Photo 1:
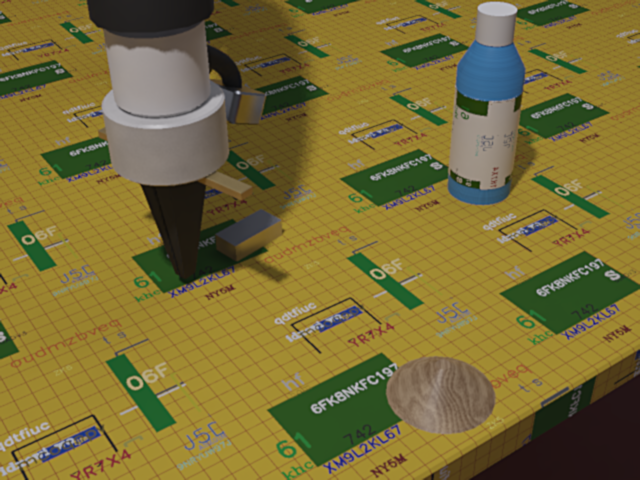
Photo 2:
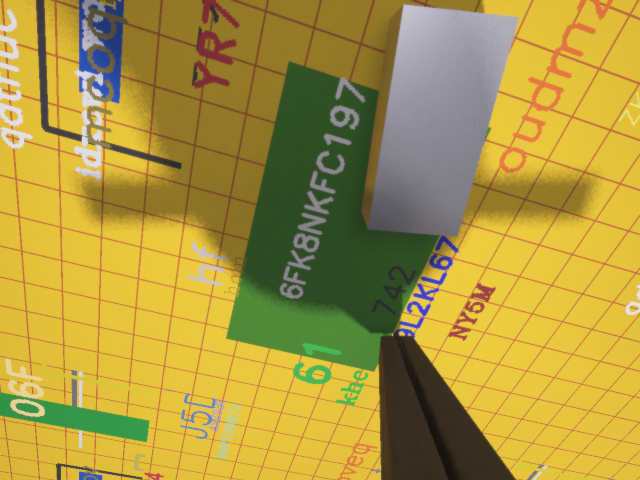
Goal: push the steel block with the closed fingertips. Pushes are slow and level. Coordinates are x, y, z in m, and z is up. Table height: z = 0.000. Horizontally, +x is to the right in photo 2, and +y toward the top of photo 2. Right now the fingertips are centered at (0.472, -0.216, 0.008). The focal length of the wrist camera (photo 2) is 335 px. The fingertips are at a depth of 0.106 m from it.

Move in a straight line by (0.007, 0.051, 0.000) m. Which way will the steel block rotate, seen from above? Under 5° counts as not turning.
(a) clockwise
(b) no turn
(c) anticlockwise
c

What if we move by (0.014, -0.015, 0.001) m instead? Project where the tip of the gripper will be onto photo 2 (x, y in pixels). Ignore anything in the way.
(433, 385)
